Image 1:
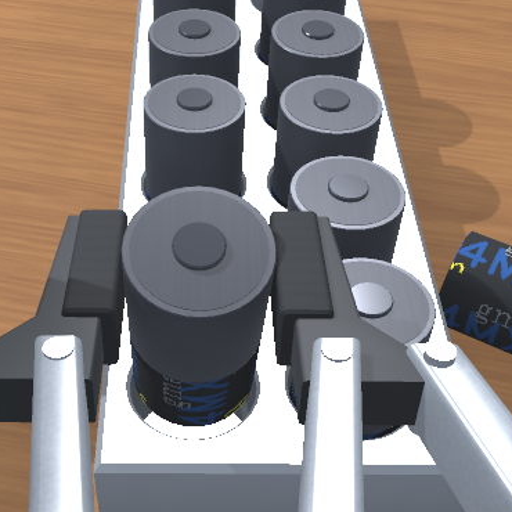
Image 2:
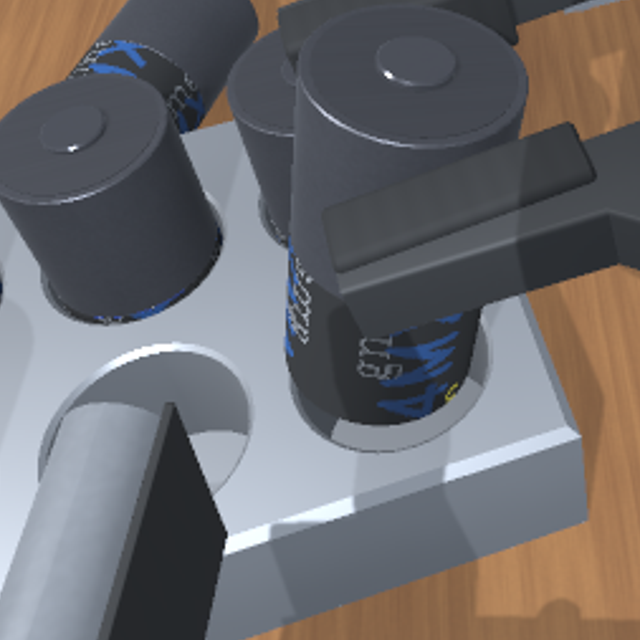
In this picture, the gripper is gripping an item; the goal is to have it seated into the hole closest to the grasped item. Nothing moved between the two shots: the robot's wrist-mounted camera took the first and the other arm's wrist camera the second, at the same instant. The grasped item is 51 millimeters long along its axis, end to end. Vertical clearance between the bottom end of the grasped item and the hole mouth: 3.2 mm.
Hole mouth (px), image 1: (193, 383)
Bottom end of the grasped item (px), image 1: (193, 370)
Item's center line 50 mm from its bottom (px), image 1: (199, 248)
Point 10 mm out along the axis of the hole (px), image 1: (193, 354)
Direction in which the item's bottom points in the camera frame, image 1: [-0.02, 0.50, 0.87]
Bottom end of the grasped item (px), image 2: (379, 348)
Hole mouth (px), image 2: (391, 358)
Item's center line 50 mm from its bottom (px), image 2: (415, 67)
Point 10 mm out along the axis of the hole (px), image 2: (379, 317)
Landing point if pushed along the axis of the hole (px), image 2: (383, 360)
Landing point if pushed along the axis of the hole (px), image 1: (193, 379)

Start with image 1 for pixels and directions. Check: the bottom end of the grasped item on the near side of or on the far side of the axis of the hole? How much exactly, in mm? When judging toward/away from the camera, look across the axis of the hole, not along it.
Far side, 1.2 mm

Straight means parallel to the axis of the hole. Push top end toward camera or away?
away
